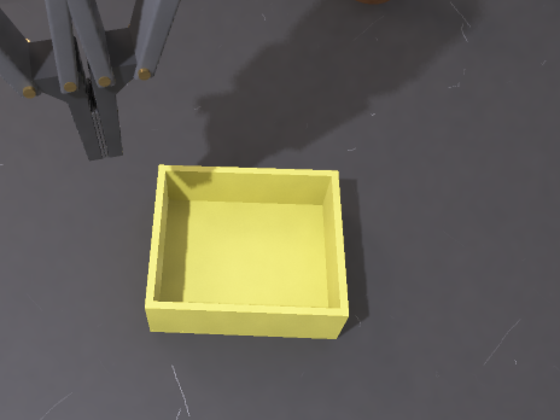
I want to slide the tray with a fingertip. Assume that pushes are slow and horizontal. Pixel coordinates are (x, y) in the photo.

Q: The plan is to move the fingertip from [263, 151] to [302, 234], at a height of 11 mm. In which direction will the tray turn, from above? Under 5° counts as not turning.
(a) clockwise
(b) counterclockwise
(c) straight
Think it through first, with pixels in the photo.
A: In the photo, it goes mostly down.
The center of mass is at [245, 254].
The push's line passes right of the center of mass.
Pushing down, right of the center of mass, turns it clockwise.
Answer: a
